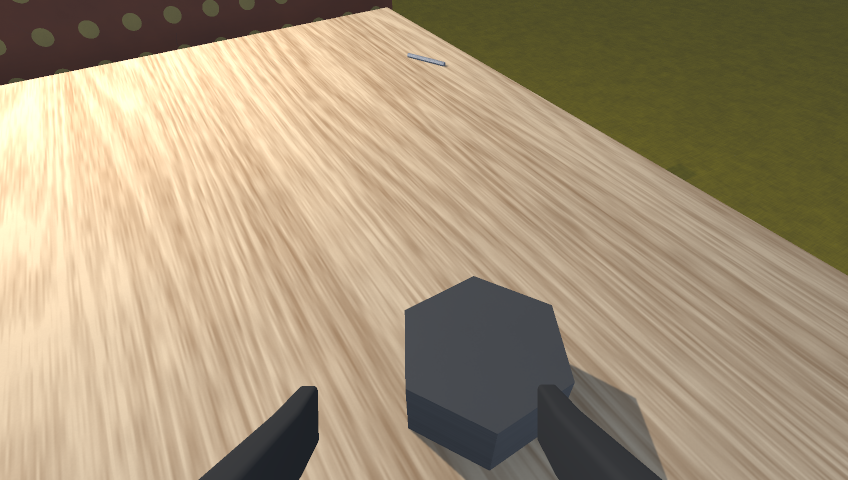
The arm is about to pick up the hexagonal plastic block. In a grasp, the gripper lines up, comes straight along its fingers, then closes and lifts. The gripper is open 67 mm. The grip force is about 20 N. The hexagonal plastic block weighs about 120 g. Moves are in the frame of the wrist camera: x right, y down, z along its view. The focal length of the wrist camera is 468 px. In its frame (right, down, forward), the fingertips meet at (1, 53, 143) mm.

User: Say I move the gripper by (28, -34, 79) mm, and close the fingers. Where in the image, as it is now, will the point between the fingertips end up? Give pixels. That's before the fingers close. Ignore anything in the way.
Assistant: (484, 280)

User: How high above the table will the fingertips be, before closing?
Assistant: 33 mm

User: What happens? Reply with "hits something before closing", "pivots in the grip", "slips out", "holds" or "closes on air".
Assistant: slips out
